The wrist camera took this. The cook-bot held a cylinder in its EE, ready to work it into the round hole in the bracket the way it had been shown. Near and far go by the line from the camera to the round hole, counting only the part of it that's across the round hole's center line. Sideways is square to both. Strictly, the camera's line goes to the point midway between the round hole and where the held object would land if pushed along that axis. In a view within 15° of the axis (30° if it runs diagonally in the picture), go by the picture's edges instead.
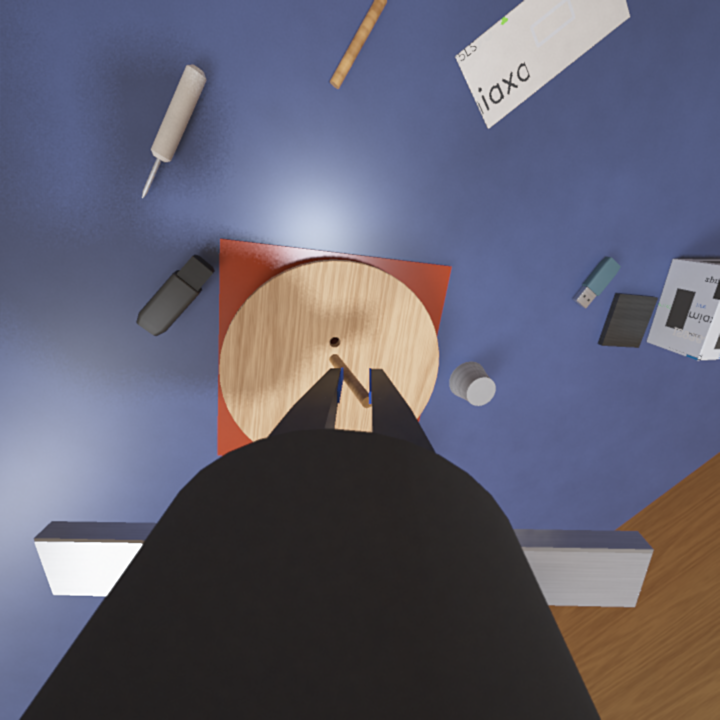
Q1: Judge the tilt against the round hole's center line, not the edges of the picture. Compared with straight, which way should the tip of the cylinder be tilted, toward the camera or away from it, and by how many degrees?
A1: Away from the camera, 8°

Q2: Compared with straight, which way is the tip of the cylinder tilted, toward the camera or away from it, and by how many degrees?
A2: Toward the camera, 8°

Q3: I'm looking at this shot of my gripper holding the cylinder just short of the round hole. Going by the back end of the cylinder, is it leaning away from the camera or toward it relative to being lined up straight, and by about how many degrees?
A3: Away from the camera, 8°

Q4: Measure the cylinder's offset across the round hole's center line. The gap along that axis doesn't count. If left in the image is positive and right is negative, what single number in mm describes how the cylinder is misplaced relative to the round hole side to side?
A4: +4 mm

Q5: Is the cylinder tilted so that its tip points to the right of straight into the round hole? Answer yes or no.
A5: no

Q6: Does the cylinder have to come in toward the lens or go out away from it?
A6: out
